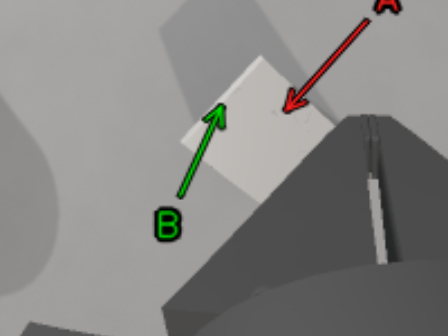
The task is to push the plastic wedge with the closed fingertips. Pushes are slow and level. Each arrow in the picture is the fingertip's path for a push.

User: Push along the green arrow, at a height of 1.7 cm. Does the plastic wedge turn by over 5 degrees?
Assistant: Yes
